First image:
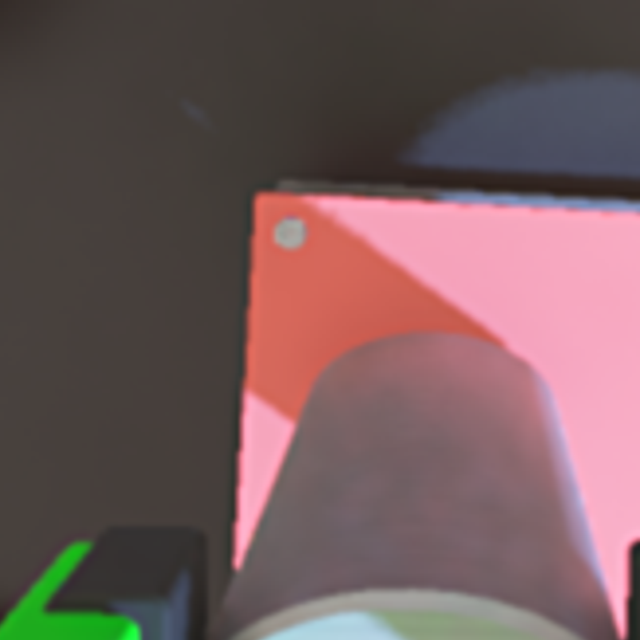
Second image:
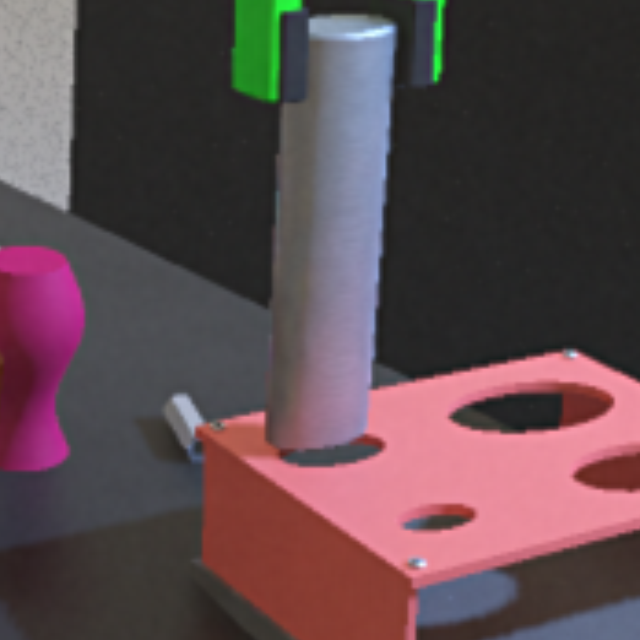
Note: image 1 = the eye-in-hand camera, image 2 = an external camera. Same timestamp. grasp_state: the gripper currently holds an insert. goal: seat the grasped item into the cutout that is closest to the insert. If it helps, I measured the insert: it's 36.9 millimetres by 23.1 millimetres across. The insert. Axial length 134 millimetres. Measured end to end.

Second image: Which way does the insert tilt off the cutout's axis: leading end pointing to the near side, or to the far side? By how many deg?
far side, 3 deg
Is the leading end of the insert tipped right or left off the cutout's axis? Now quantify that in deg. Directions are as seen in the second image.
left, 1 deg
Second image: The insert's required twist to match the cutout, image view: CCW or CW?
CW
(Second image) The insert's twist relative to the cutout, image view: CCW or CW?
CCW
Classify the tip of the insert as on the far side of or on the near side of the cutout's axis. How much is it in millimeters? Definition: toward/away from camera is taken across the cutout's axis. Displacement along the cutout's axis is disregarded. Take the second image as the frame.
far side, 5.1 mm
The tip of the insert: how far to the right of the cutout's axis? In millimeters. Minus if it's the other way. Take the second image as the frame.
-5.2
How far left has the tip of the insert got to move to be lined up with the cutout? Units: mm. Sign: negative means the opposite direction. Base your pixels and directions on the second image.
-5.2
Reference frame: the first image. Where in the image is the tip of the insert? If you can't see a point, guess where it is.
[431, 408]
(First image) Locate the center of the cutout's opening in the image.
[439, 455]
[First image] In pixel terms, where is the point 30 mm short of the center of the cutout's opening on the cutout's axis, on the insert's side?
[441, 491]
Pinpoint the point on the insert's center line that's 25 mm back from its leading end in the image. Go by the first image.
[429, 444]
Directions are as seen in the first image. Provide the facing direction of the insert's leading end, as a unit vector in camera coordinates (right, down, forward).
[0.06, -0.02, 1.00]
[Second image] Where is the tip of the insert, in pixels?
[316, 434]
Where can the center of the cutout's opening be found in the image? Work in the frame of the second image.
[332, 449]
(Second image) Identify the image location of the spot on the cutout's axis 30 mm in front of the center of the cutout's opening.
[335, 361]
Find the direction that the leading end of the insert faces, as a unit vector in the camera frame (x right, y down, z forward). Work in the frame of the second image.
[-0.05, 0.93, 0.36]
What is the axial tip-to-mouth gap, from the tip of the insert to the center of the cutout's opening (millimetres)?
2.8 mm
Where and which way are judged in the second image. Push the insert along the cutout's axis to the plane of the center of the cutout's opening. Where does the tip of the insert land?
[315, 442]
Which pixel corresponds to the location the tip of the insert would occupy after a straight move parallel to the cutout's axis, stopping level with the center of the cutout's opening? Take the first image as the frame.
[431, 406]
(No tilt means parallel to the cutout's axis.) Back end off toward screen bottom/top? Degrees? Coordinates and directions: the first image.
Toward screen bottom, 3°
